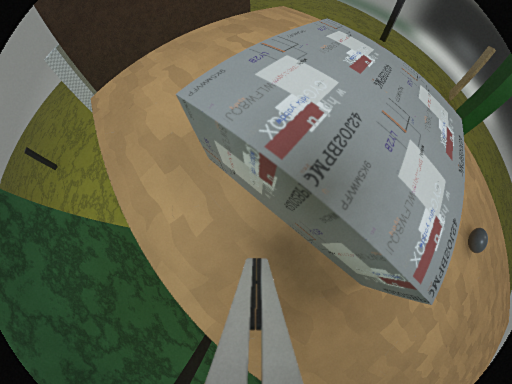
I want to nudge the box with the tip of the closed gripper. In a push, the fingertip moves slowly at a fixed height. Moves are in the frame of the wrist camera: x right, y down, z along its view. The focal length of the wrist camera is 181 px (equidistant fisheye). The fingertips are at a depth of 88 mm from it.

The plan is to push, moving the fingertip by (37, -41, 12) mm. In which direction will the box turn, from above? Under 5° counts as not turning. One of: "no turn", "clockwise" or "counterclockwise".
no turn

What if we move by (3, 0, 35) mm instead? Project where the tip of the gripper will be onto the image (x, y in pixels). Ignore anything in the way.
(261, 242)
